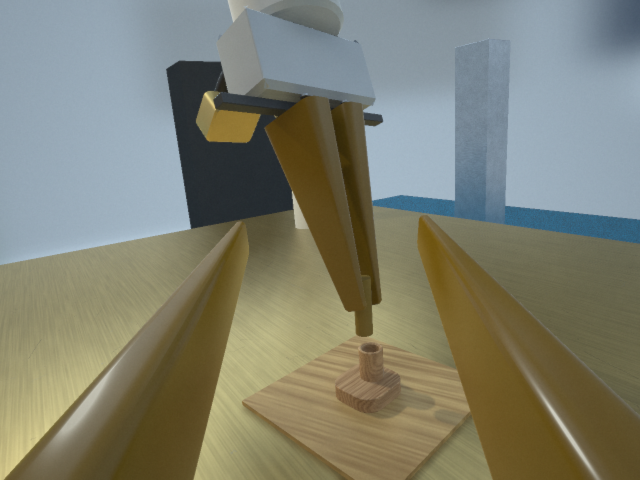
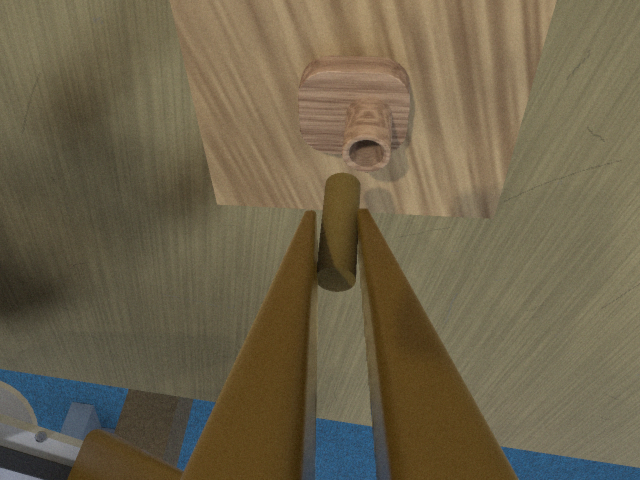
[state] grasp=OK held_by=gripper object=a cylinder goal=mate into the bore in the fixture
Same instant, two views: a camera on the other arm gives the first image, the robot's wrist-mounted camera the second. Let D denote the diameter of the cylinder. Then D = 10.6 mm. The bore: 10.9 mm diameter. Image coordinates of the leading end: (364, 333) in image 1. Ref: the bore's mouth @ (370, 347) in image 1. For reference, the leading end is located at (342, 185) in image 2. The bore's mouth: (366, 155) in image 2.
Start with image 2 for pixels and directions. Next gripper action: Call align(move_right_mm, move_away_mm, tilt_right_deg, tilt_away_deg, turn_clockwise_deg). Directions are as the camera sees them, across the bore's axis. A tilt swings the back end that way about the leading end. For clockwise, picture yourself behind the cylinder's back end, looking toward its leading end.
align(6.2, -1.4, -1, 1, 0)
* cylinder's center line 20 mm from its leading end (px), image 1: (362, 302)
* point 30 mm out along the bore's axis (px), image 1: (368, 302)
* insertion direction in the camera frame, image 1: [0.08, 0.97, 0.25]
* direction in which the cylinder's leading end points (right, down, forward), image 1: [0.07, 0.97, 0.22]
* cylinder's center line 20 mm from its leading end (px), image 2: (339, 235)
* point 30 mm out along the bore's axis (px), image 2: (360, 227)
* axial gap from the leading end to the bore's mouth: 13 mm
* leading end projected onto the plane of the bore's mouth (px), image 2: (345, 156)
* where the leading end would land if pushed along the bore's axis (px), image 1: (365, 352)
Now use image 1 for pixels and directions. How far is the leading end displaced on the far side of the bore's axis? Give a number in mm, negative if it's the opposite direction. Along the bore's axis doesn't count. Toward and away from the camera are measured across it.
-5
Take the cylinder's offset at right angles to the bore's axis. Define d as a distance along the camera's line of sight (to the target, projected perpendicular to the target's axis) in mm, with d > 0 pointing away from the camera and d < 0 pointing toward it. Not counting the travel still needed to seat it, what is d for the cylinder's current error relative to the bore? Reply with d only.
-5
